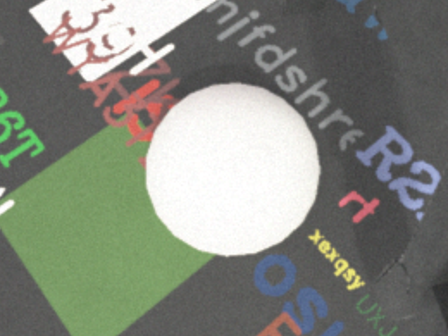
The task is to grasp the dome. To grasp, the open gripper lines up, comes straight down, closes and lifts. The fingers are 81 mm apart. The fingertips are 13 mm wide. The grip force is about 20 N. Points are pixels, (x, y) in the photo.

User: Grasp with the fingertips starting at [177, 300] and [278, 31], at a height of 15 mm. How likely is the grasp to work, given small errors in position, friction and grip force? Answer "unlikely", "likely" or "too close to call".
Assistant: too close to call
